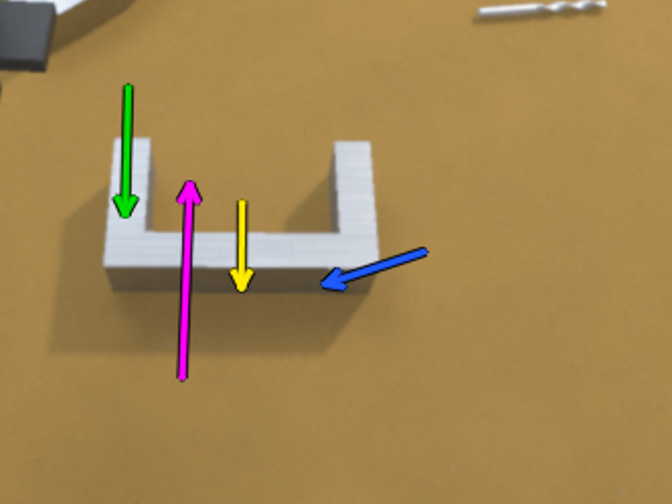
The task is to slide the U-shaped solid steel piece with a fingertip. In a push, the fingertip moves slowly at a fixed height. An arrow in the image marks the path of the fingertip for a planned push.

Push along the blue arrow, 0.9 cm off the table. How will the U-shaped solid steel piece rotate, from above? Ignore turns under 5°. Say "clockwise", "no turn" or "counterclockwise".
clockwise

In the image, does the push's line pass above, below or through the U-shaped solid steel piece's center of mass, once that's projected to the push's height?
Below it

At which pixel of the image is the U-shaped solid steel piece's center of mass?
(241, 235)

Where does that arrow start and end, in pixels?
From (424, 251) to (325, 284)
